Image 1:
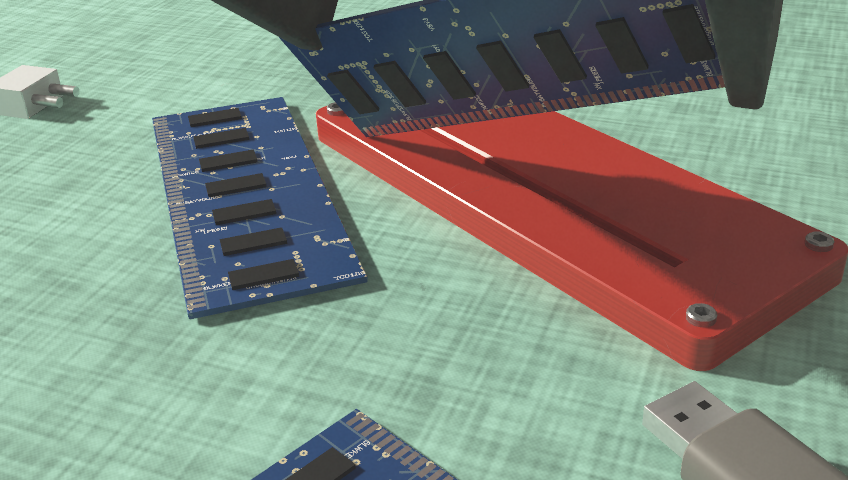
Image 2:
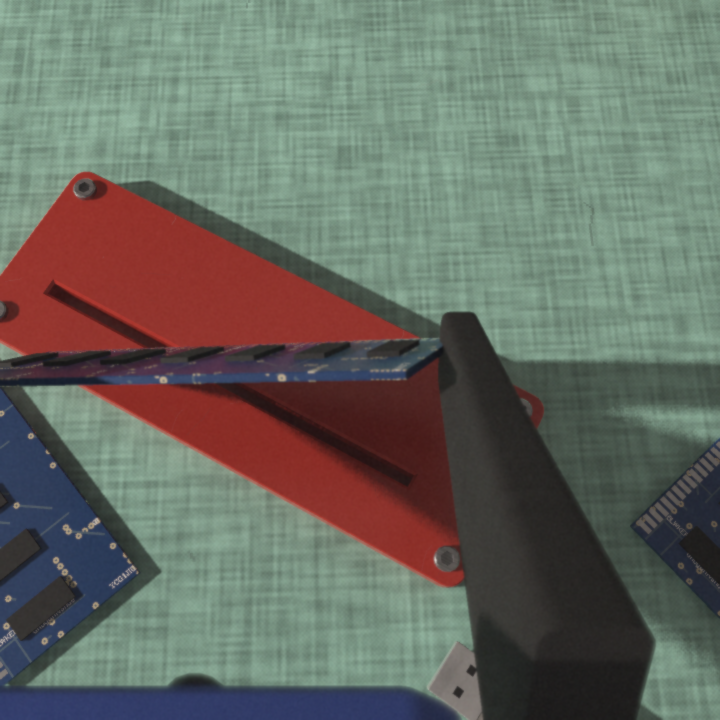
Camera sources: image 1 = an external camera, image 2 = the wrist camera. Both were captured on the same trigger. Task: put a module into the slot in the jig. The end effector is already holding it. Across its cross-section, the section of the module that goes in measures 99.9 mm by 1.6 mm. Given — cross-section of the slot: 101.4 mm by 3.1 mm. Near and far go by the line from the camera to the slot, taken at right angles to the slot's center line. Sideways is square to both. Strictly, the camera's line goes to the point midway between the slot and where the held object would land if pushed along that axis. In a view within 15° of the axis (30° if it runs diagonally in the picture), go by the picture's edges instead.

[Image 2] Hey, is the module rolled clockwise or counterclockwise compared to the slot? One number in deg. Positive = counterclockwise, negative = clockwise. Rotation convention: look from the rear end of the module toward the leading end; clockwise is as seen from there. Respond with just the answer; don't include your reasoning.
28
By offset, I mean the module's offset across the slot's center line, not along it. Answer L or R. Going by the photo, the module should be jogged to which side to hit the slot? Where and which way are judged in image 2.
L
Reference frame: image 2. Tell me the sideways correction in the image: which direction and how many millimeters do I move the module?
Left, 5.6 mm
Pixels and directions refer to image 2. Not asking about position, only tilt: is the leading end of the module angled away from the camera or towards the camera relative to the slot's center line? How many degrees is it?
away, 15°
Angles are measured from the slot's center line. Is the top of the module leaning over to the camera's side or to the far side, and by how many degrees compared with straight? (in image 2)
To the camera's side, 15 degrees.
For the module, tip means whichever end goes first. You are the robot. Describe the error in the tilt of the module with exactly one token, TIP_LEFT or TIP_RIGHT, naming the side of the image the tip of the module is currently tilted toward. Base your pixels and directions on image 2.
TIP_RIGHT
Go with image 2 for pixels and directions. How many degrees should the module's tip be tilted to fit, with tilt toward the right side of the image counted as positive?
-29°
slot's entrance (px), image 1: (512,173)
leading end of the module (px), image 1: (537,111)
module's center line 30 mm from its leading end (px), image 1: (478,22)
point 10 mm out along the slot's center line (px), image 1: (513,136)
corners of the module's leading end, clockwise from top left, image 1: (376,131), (742,80), (741,85), (374,136)
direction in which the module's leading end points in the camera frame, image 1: [0.49, 0.54, 0.68]
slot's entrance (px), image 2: (223,380)
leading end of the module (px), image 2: (234,348)
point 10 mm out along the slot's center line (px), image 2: (216,367)
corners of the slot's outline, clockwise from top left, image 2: (58,284), (409,472), (403,483), (50,294)
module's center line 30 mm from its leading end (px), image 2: (159,371)
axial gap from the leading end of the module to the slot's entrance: 16.1 mm
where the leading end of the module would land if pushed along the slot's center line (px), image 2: (244,369)
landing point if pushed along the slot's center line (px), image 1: (535,172)
